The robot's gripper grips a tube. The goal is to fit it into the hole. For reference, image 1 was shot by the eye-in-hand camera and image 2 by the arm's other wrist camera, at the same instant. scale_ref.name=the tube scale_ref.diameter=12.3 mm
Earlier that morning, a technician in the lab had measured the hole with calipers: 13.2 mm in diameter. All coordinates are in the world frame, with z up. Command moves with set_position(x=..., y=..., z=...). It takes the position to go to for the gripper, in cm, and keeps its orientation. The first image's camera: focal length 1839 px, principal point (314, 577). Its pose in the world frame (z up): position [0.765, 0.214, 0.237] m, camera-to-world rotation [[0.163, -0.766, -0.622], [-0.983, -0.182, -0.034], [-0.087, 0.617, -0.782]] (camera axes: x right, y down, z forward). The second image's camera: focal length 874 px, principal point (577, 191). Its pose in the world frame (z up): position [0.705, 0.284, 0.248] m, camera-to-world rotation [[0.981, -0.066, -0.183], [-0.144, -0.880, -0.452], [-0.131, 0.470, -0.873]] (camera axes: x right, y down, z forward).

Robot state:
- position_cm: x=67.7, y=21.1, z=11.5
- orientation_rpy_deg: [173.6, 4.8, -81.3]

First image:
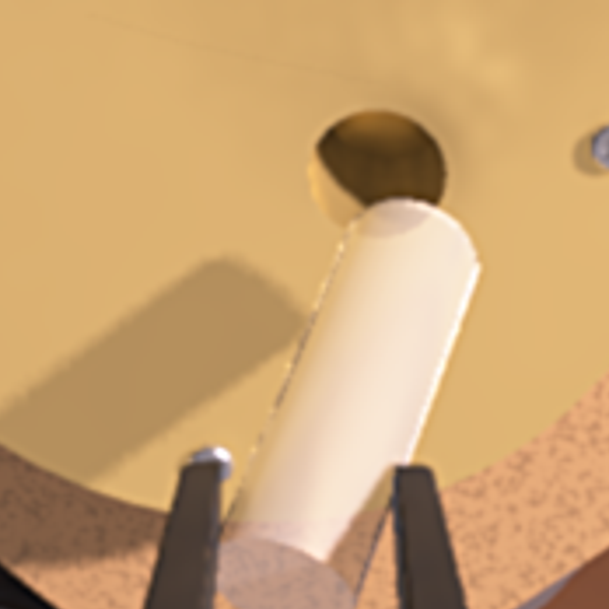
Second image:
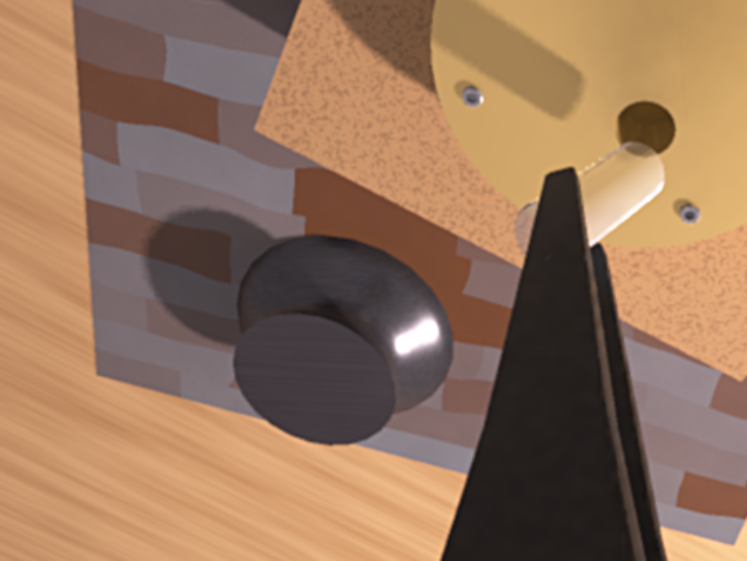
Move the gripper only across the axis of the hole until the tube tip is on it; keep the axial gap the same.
set_position(x=67.8, y=21.5, z=11.5)
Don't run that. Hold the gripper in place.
set_position(x=67.7, y=21.1, z=11.5)
